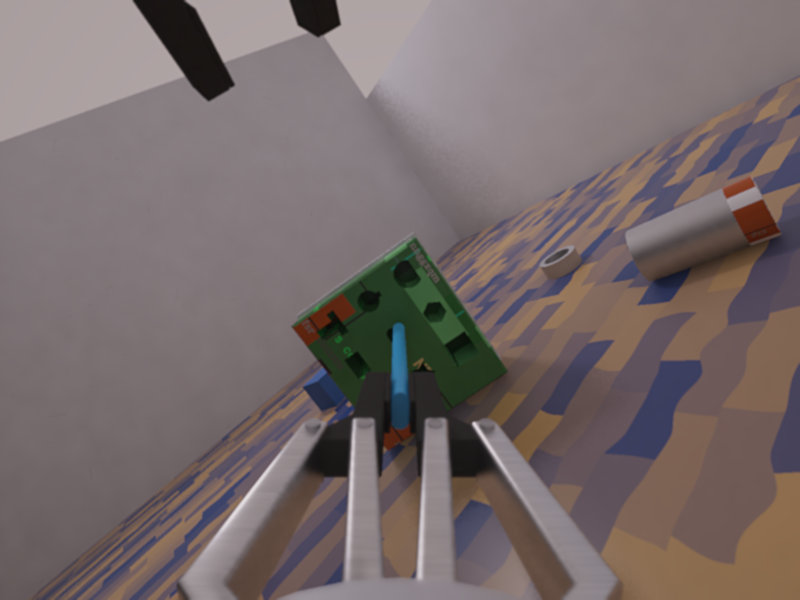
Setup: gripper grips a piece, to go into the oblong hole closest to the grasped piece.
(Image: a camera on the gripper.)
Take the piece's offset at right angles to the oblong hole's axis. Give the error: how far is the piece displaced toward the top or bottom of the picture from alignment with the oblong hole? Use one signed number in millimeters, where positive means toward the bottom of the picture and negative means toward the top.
-4.5 mm
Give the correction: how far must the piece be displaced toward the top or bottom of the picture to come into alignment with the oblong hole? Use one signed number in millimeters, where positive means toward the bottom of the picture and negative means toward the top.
+4.5 mm
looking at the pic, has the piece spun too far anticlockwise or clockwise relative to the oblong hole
clockwise
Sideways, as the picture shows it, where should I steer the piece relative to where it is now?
Further left
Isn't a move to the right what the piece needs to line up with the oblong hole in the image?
No
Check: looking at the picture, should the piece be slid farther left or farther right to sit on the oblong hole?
Farther left
